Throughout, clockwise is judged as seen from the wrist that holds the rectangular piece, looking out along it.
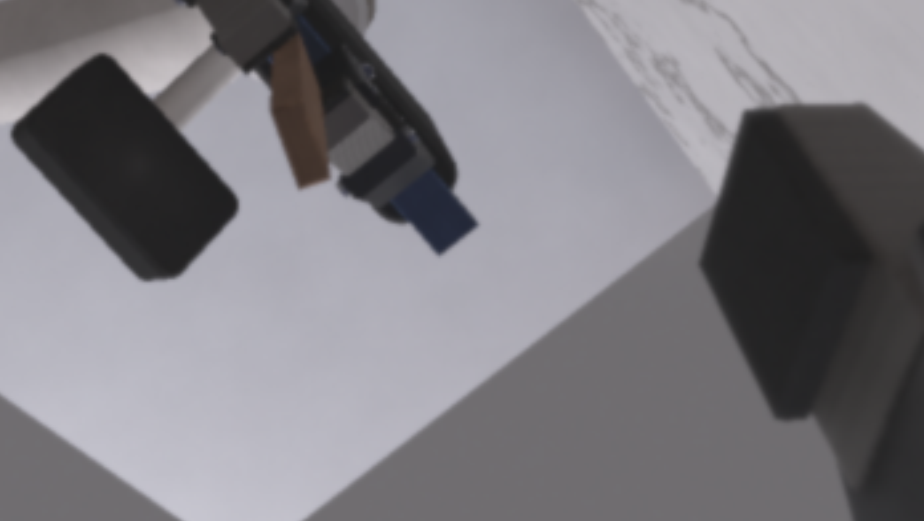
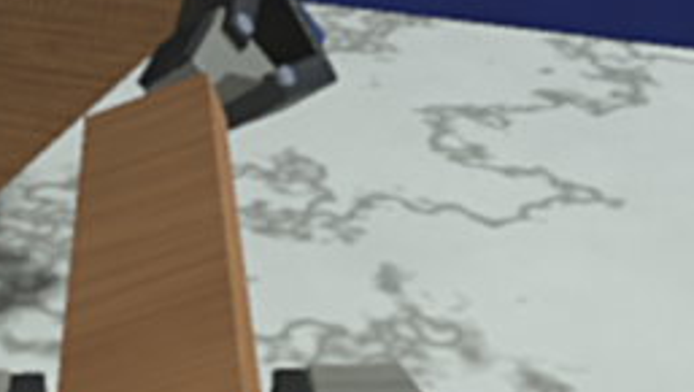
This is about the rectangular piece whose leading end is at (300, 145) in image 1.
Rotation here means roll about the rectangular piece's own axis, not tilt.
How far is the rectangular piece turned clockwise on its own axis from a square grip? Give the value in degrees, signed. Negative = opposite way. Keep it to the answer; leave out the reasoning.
-21
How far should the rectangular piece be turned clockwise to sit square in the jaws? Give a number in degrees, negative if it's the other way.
21
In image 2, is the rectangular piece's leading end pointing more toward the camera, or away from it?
away
